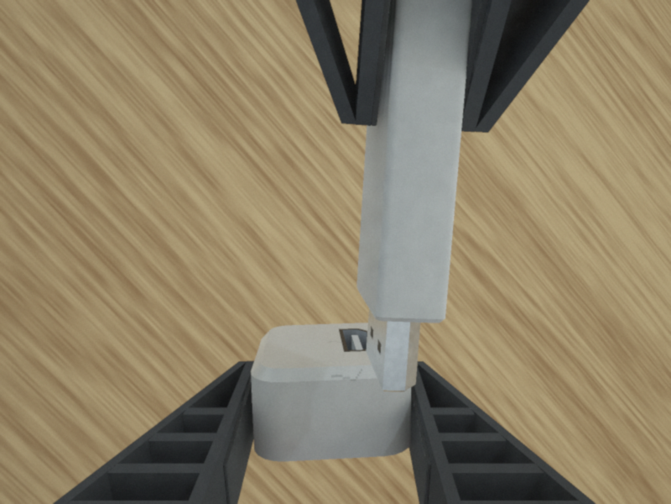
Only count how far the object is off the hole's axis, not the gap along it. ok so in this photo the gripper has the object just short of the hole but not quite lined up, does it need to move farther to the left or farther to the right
farther to the left
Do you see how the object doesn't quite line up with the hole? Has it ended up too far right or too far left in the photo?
It's ended up too far right.
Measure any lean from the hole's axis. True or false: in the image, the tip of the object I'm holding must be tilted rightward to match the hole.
True
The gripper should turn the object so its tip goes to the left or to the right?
So the tip goes to the right.
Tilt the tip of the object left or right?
Right
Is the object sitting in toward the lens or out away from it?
in
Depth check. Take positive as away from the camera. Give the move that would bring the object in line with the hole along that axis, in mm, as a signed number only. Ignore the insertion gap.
+37.1
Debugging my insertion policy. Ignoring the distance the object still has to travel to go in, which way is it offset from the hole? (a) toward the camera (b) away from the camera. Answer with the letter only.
a
